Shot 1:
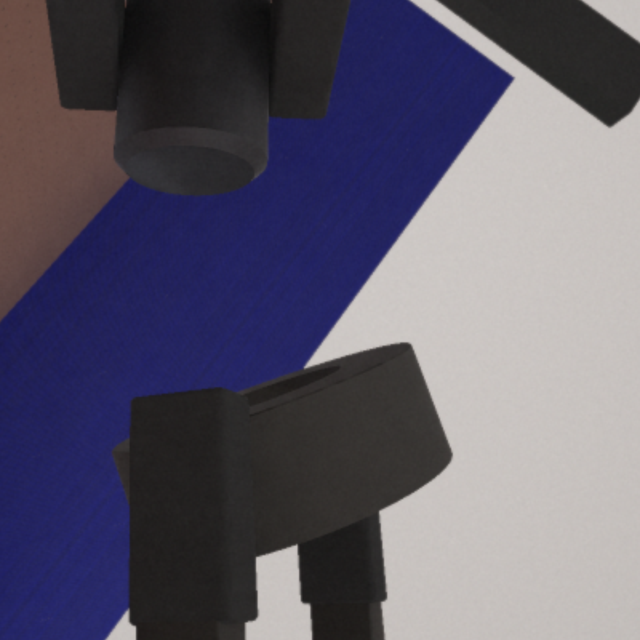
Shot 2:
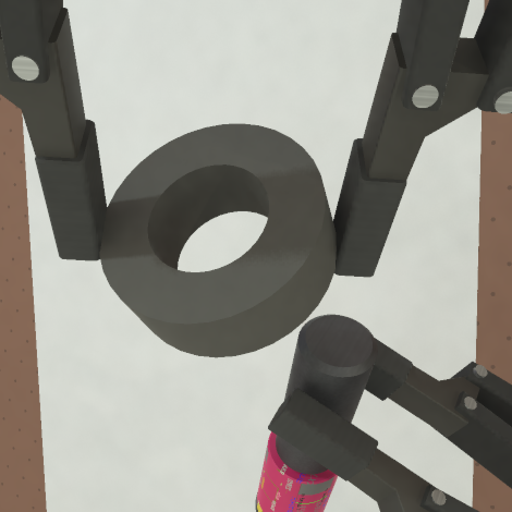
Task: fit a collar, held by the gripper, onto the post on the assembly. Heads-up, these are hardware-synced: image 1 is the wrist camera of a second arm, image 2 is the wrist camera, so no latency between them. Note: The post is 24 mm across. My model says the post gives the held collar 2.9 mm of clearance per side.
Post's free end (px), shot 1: (190, 172)
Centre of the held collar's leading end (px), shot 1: (261, 394)
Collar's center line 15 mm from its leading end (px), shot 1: (290, 477)
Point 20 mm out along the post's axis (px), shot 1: (183, 297)
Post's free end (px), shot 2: (339, 340)
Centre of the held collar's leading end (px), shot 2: (231, 259)
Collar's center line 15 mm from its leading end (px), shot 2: (212, 226)
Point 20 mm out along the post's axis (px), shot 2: (353, 293)
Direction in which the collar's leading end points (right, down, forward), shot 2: [0.28, 0.42, 0.86]
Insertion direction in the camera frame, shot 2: [-0.07, 0.65, 0.76]
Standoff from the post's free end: 28.9 mm
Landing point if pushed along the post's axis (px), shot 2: (225, 330)
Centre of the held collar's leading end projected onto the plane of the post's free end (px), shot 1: (263, 238)
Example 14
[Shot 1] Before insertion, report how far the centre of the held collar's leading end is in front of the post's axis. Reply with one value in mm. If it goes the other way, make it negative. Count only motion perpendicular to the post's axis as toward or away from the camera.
-31.0
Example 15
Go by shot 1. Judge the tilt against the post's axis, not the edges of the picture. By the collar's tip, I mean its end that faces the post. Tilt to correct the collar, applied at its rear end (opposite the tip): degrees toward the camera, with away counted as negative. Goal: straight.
13°
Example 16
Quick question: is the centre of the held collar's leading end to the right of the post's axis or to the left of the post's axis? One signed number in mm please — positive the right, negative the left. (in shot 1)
+12.9
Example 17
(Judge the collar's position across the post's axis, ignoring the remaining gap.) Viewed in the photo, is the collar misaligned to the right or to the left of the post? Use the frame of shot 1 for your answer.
Right
